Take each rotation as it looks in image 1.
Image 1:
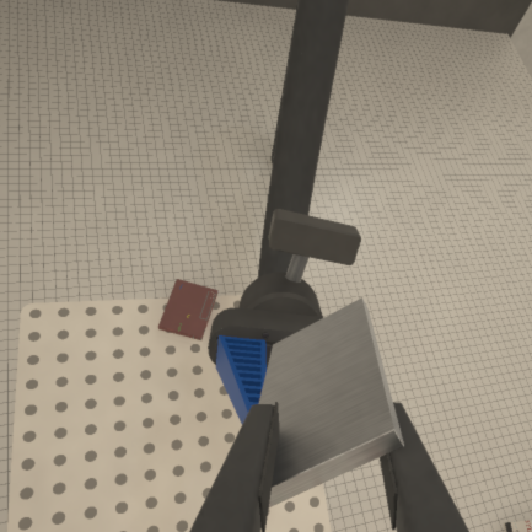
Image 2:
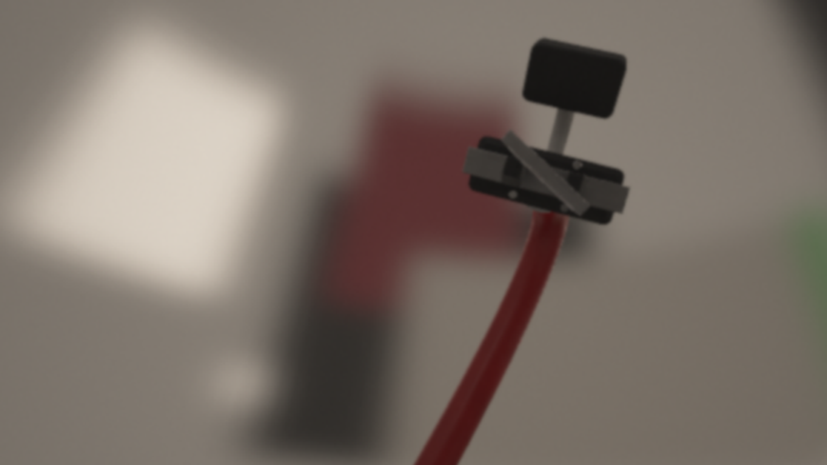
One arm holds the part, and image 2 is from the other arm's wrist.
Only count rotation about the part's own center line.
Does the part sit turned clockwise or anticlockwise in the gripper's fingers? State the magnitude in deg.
anticlockwise, 29 degrees

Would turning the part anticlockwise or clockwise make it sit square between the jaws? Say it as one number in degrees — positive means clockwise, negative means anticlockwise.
29
